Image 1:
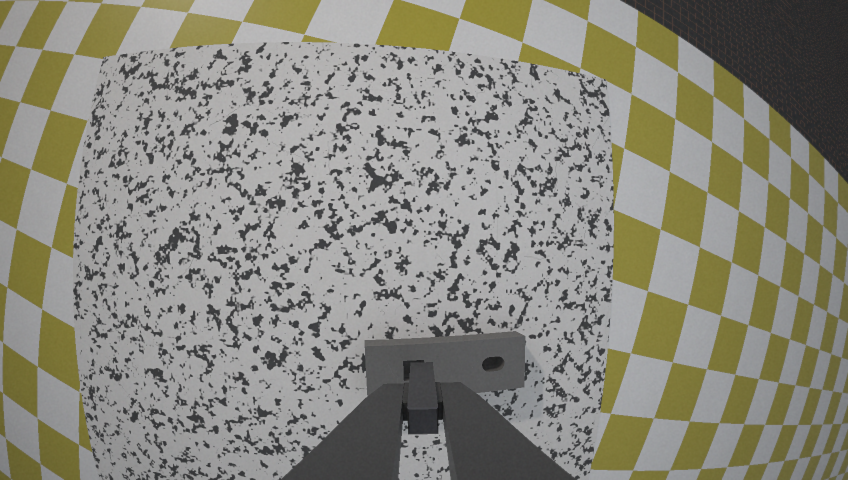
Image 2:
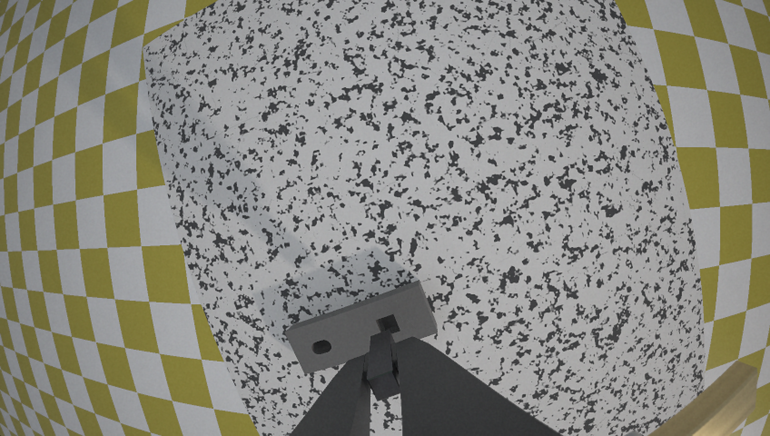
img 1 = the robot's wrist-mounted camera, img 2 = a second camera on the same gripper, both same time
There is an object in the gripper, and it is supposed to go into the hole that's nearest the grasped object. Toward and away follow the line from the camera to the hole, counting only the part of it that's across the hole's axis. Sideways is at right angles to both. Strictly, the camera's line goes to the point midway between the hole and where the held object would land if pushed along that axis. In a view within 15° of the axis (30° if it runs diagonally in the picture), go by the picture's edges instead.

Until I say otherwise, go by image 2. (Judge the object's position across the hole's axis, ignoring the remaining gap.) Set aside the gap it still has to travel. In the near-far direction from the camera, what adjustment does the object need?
Move it nearer the camera.

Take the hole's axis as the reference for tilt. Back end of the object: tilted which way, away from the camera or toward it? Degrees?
Toward the camera, 5°

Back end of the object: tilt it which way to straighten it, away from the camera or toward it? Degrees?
Away from the camera, 5°

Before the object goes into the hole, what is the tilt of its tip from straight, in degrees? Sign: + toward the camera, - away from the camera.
-5°

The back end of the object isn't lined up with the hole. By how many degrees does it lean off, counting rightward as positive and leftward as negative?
+6°

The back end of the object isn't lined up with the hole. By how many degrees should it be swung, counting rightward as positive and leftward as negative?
-6°

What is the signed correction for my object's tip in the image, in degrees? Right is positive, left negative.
6°
